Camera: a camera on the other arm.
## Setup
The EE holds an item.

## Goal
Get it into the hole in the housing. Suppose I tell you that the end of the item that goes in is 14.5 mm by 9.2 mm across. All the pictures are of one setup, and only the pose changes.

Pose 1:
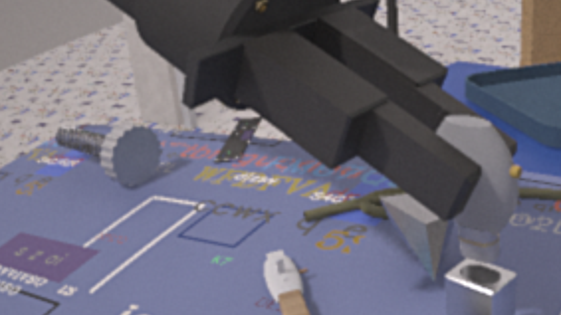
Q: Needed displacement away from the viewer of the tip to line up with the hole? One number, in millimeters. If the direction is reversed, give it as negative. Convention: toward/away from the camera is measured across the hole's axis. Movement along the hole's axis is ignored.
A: -2.7

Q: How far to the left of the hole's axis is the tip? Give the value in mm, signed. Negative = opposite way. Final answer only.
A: 0.0

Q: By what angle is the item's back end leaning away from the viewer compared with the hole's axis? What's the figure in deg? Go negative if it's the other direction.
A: -5

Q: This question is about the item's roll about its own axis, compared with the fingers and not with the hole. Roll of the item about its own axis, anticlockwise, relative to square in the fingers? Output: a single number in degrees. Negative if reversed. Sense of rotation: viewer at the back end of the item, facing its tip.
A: 0

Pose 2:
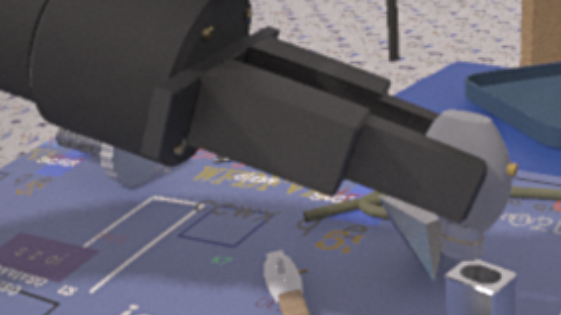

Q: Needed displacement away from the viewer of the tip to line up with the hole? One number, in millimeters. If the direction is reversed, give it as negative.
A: -0.7

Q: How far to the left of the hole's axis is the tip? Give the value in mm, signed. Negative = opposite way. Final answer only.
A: 6.4

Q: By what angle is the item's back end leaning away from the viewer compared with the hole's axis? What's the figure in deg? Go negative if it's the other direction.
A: -4

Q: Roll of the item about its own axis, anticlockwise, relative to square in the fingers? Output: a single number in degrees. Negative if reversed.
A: -20

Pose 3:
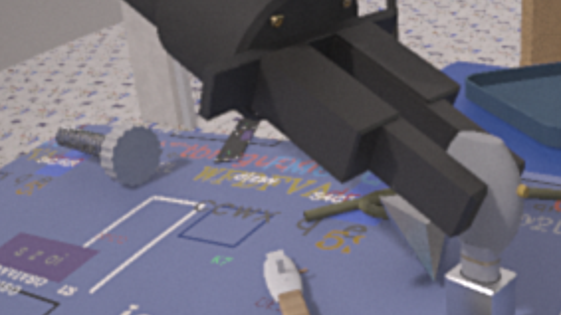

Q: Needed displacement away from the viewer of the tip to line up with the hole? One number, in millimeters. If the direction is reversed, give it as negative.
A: 0.0

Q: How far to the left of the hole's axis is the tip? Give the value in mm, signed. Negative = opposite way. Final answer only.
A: 0.0

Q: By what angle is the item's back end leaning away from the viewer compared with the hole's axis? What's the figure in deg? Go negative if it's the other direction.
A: 0

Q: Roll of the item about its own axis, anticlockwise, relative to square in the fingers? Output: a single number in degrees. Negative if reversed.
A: 0

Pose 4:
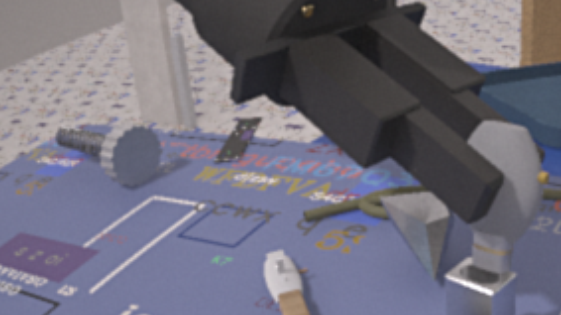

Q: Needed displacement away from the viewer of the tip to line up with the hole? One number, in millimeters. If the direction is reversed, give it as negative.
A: -4.2

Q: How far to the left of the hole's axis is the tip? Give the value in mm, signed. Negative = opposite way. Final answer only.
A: -3.7

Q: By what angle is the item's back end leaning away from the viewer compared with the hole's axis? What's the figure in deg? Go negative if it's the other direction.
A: 8

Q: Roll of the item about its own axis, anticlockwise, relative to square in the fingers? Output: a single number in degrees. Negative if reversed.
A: 7

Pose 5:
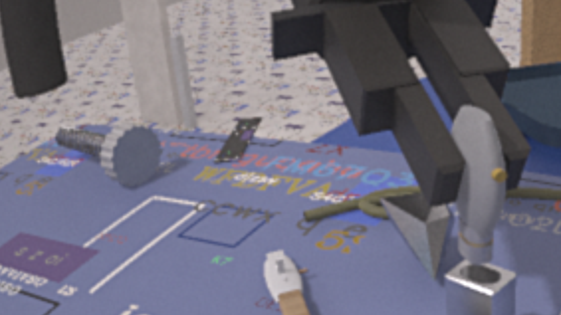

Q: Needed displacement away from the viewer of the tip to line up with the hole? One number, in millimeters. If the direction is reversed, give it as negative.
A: 1.2

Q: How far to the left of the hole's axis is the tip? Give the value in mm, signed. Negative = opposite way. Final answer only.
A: 1.6

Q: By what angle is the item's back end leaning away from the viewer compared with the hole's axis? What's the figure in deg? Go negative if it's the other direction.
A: 0

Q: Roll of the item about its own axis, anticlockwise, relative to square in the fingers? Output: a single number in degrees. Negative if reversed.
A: 0

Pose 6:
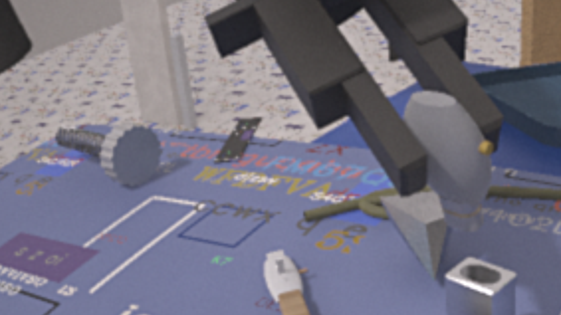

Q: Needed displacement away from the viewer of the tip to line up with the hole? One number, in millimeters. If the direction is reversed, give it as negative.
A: -5.9

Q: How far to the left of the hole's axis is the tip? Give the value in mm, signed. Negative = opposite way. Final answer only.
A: 5.3

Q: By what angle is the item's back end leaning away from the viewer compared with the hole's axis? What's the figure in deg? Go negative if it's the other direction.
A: -15

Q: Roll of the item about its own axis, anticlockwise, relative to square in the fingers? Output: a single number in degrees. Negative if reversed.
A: 26
